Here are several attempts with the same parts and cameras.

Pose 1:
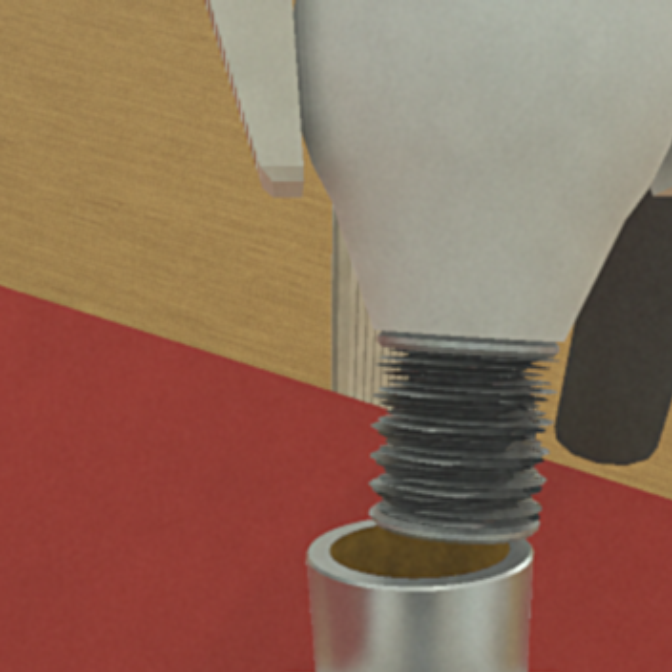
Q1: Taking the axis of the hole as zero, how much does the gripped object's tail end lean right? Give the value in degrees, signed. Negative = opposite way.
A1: 4
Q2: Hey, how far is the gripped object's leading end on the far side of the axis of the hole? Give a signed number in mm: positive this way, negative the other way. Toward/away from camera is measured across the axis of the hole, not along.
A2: 2.3
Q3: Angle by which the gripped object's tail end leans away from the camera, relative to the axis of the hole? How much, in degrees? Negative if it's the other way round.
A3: 4
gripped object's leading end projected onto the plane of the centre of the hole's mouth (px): (454, 542)
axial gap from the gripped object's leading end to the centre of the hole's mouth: 2.7 mm

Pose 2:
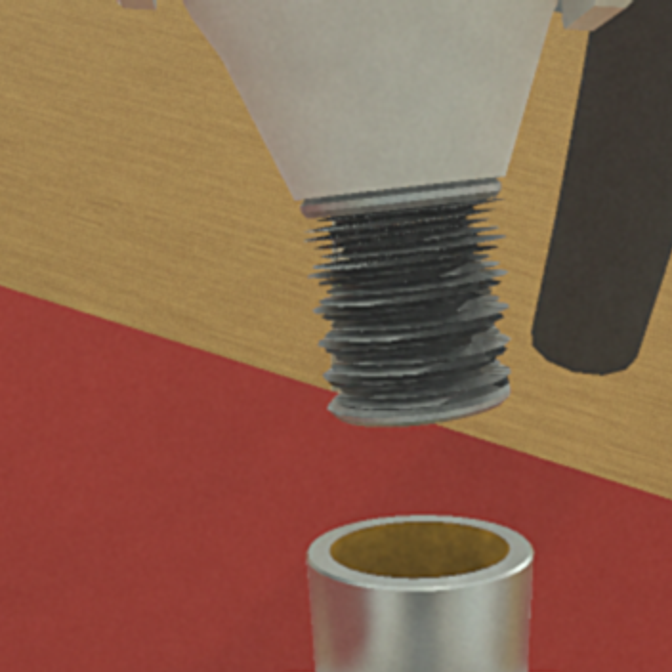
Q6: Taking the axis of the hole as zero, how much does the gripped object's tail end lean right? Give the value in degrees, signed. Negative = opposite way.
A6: -5
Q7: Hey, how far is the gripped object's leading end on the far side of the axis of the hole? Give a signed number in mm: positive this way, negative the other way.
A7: 1.9
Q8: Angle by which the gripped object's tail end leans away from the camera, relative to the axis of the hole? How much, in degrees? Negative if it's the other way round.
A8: -3
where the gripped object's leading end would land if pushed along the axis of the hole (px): (422, 543)
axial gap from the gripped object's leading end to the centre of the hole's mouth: 19.9 mm

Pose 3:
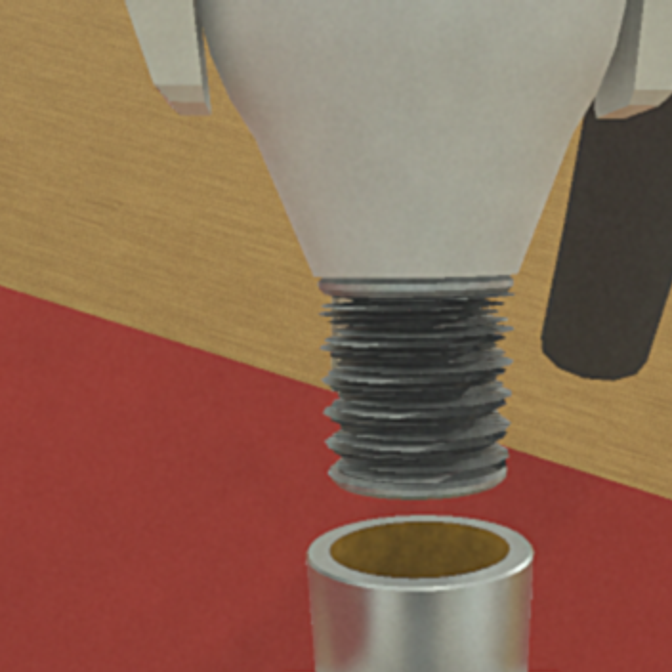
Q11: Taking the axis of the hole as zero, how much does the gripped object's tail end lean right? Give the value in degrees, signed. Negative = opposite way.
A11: 0
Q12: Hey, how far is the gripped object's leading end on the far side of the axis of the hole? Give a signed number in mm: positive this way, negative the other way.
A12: 0.0
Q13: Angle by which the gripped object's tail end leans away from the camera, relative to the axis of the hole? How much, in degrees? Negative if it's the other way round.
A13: 0
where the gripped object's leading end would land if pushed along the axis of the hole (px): (419, 547)
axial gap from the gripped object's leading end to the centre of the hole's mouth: 10.3 mm

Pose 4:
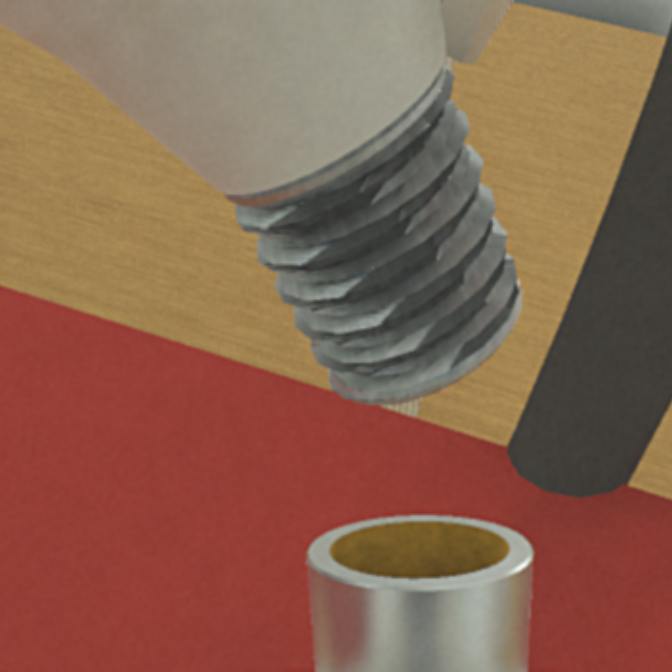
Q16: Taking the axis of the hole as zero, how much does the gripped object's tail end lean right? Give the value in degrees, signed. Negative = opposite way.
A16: -22
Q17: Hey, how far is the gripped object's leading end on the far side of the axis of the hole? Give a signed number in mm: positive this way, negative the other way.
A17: -9.6
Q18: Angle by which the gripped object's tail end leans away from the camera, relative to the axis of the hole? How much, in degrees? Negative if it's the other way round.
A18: -26
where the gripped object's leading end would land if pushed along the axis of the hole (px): (428, 569)
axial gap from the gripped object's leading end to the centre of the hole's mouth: 29.6 mm

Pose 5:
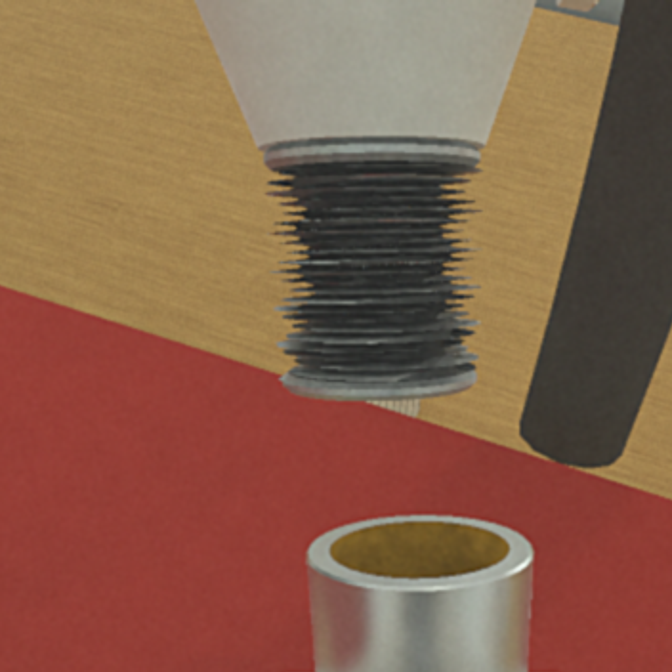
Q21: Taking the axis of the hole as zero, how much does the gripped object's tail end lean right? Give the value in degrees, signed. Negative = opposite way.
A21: 0
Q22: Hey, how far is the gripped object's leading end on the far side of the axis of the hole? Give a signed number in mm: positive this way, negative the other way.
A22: -5.2
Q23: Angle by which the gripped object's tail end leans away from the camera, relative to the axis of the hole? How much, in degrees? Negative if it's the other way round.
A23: 0
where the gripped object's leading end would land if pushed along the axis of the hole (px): (386, 559)
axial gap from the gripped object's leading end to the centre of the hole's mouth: 23.5 mm

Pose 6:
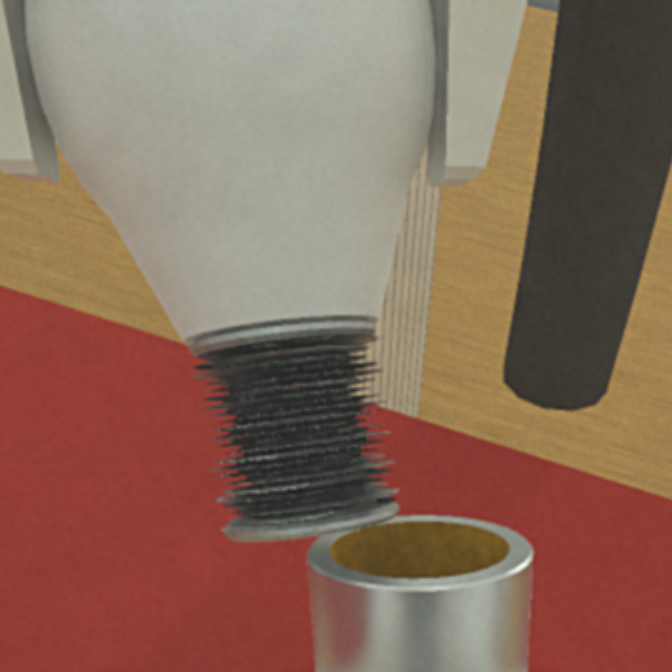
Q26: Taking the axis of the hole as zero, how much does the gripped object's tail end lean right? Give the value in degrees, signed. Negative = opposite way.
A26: -5
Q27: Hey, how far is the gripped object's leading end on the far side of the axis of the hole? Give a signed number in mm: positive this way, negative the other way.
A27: -1.5
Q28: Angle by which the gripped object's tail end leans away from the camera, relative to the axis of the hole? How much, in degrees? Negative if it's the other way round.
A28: 10
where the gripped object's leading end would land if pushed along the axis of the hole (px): (315, 554)
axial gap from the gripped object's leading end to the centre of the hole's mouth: 4.2 mm

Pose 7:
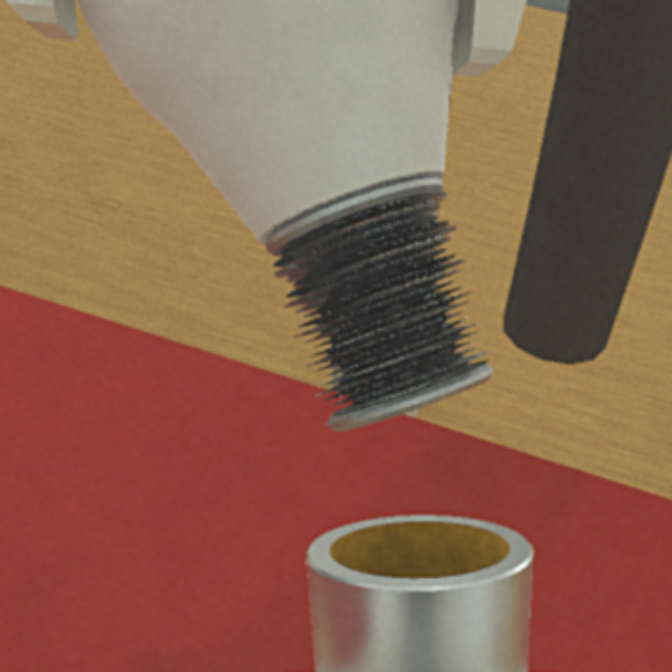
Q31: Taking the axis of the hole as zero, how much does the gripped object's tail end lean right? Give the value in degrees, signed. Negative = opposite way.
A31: -17
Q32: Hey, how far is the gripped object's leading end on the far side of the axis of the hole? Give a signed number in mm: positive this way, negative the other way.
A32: 7.0
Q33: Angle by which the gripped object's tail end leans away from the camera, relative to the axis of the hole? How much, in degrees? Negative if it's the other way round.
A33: 5
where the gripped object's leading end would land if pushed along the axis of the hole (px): (413, 532)
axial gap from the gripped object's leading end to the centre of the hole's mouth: 19.2 mm

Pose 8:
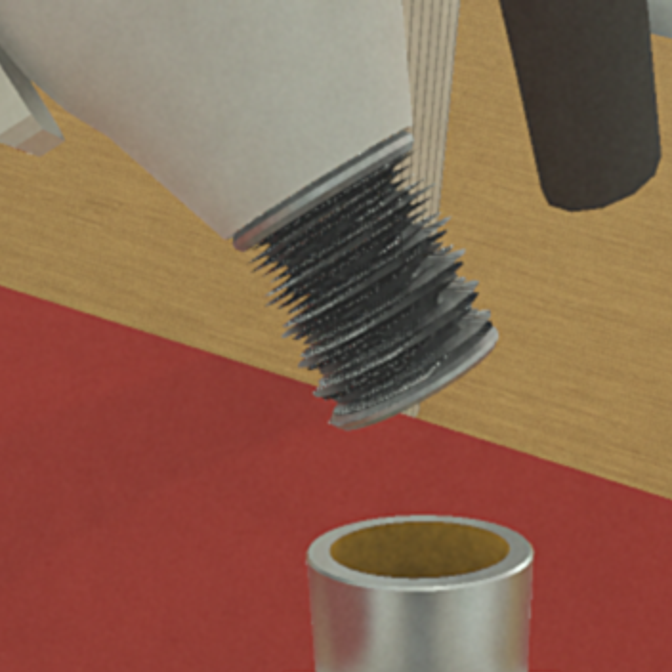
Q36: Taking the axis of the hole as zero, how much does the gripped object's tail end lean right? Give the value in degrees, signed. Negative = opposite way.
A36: -26
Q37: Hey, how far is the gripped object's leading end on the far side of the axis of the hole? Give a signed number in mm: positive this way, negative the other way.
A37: -0.1
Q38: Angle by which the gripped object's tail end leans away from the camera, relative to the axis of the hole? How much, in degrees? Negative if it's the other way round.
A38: -4
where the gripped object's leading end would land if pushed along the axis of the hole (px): (418, 547)
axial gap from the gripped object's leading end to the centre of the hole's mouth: 23.0 mm
